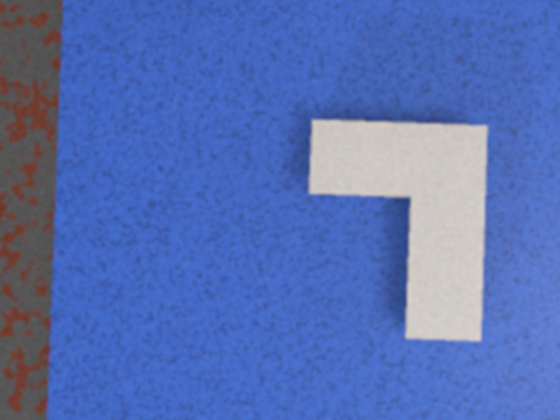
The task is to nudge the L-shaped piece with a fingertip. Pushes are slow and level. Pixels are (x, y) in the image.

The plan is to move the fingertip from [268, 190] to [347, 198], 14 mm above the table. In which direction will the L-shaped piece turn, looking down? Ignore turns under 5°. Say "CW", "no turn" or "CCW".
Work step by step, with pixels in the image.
In the image, it goes mostly right.
The center of mass is at [419, 206].
The push's line passes through the center of mass.
Pushing right, through the center of mass, slides it with almost no turn.
Answer: no turn
